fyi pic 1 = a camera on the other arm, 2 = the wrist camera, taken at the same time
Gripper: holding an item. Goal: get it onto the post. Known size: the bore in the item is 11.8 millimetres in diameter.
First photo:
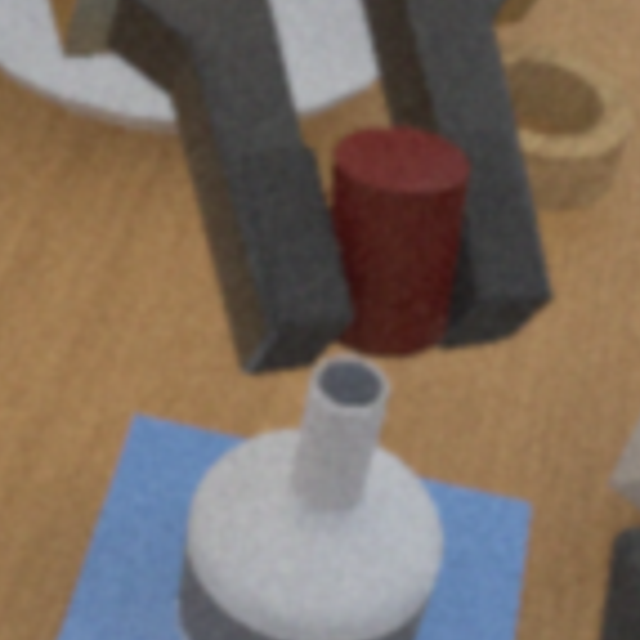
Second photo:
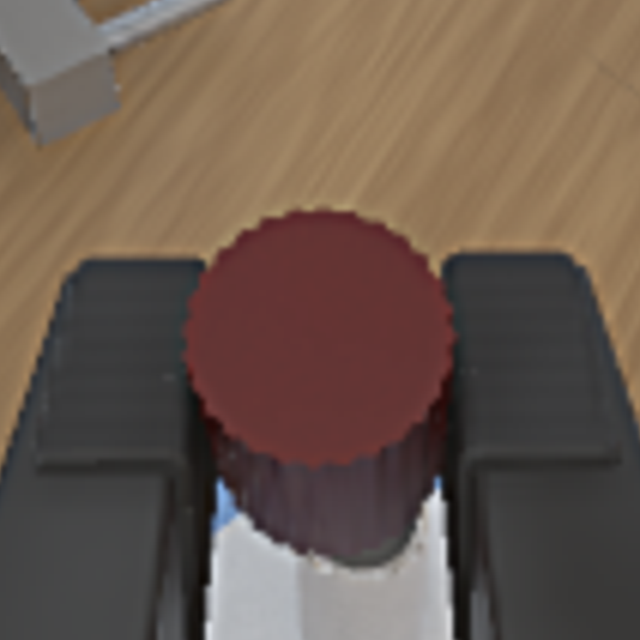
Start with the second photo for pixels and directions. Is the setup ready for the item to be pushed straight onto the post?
No. Swing the item's back end 11 deg away from the viewer, pivoting on its leading end. Shift the item 2.1 mm to the right. Then push it straight on.
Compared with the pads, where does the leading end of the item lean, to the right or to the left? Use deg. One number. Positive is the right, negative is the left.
+1
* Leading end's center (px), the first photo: [380, 322]
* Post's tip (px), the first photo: [350, 383]
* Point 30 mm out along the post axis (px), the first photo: [388, 208]
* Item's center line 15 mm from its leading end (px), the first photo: [394, 217]
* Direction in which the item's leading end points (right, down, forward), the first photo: [-0.03, 0.83, 0.56]
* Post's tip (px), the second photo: [360, 516]
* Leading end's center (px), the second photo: [330, 442]
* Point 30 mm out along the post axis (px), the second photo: [358, 304]
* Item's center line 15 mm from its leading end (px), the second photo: [323, 375]
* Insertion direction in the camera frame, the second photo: [0.03, 0.64, 0.77]
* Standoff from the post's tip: 11.2 mm
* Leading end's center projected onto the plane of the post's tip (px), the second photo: [332, 512]
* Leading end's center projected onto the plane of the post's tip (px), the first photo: [366, 383]
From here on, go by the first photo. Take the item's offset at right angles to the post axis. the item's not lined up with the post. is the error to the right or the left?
to the right
